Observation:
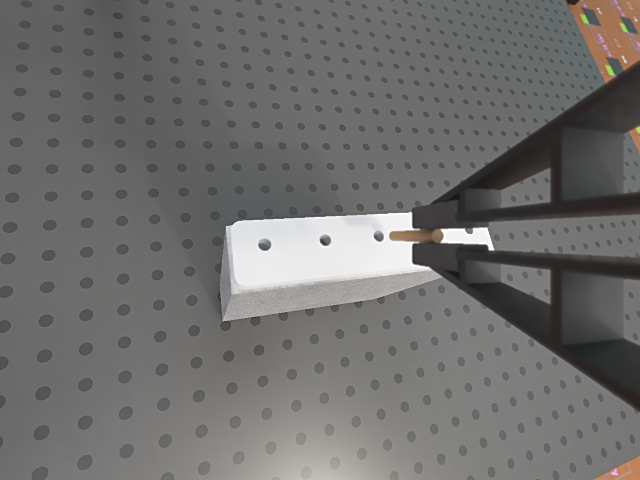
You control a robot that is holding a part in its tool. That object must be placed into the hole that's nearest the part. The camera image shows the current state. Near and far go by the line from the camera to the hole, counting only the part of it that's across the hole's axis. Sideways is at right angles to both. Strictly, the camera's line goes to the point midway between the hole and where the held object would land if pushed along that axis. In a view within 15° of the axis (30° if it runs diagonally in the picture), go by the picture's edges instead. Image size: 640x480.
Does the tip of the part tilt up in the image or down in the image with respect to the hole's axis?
up
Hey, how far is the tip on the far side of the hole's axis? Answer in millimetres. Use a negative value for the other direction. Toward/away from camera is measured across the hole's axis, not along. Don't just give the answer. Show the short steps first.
Tip at (393, 236), hole at (378, 236)
Gap along the axis ≈ 6.9 mm
Pushed straight in, it lands at (385, 241)
Its miss has a component of 2.5 px away from the camera
Scale that way ≈ 2.1 px/mm
Offset = 2.5 / 2.1 = 1.2 mm
Answer: 1.2
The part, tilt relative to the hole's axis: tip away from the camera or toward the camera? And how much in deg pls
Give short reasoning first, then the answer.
Tip at (393, 236)
20 mm back along its center line: (421, 236)
If it were straight, that would be at (423, 217)
The difference has a component of 10.1 px toward the camera
At about 2.41 px/mm, that's 10.1 / 2.41 = 4.2 mm
Its tail end leans asin(4.2 / 20) = 12° that way, so its tip points away from the camera
Answer: away, 12°
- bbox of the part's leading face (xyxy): [388, 230, 398, 241]
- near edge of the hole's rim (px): (374, 238)
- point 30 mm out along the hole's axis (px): (420, 207)
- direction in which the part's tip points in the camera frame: [-0.26, 0.00, 0.97]
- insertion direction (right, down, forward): [-0.31, 0.31, 0.90]
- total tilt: 18°
